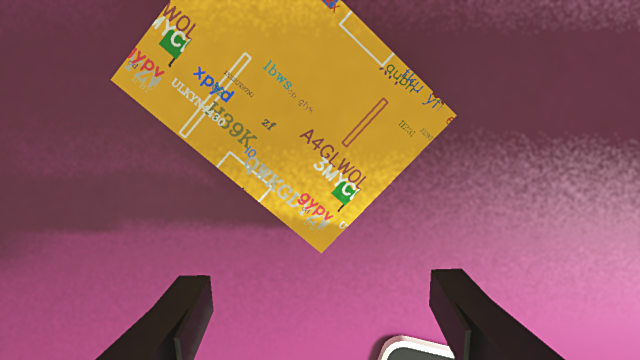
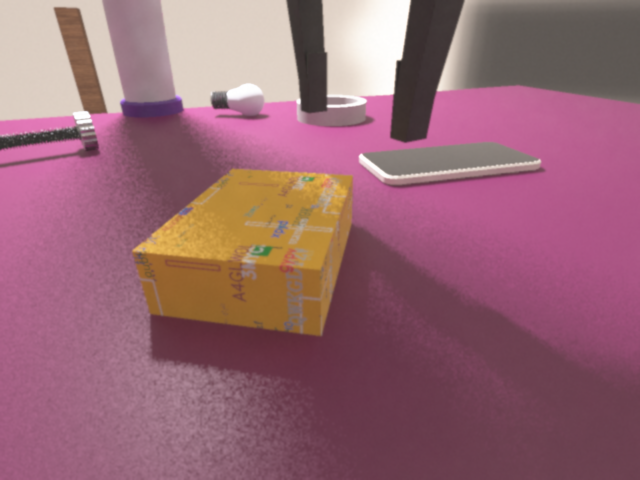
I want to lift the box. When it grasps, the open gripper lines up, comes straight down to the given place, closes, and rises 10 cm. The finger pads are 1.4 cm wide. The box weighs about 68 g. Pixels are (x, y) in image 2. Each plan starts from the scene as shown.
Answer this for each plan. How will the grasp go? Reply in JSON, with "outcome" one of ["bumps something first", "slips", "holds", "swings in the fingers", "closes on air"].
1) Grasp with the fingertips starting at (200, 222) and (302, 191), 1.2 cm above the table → {"outcome": "slips"}
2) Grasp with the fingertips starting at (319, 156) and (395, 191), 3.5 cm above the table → {"outcome": "closes on air"}
